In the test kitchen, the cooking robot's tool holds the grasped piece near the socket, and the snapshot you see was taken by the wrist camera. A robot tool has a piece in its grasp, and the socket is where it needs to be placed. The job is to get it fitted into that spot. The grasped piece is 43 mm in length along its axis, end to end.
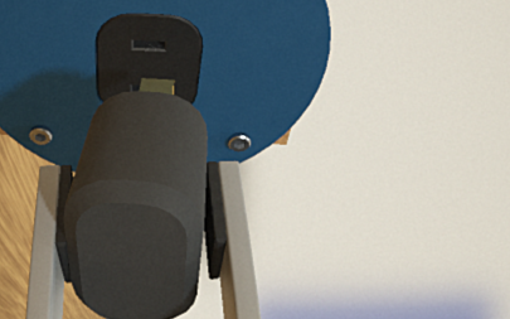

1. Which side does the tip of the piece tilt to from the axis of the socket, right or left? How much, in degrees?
5° right

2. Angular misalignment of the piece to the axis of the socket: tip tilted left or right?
right

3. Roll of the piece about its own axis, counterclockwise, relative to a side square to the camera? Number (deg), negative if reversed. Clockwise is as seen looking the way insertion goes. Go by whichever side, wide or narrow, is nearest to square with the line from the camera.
+7

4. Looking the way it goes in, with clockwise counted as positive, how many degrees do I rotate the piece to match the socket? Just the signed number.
+3

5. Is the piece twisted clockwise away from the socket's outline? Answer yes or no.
No

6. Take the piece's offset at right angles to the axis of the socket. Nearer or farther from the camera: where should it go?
farther

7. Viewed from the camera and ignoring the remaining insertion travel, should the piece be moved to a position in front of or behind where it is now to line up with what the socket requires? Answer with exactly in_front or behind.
behind

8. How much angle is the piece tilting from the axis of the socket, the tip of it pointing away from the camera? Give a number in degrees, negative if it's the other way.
+9

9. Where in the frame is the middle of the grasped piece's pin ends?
[157, 108]

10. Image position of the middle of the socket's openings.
[147, 68]

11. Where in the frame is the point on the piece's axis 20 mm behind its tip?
[147, 170]

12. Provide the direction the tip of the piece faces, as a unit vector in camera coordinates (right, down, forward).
[0.10, -0.62, 0.78]

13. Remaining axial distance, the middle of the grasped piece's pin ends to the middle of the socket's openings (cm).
1.65 cm

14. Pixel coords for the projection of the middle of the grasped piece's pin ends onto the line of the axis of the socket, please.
[146, 118]
